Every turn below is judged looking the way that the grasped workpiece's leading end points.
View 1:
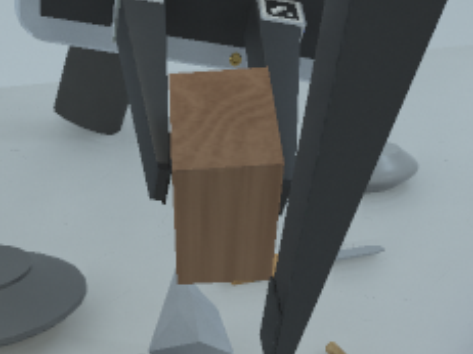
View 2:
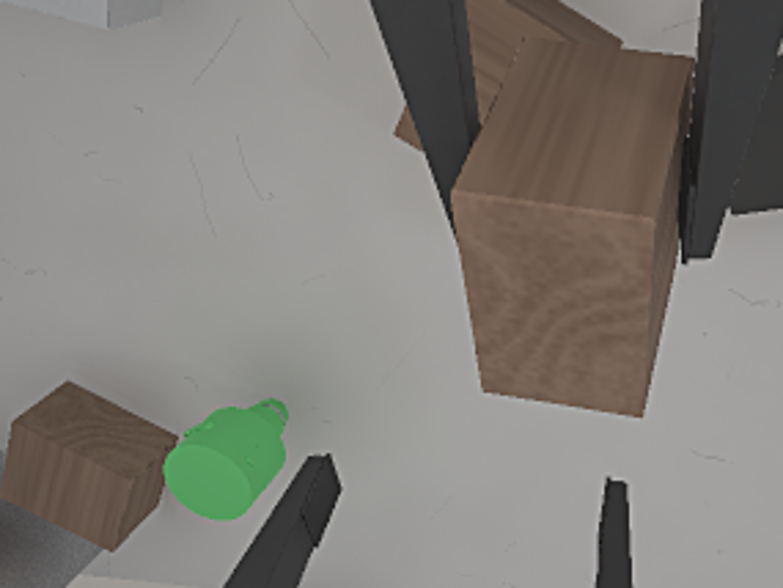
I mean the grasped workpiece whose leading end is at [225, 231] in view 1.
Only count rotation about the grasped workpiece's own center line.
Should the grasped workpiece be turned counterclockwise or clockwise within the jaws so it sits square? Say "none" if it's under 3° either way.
Counterclockwise

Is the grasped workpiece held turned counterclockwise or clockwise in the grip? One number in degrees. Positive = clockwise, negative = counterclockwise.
13
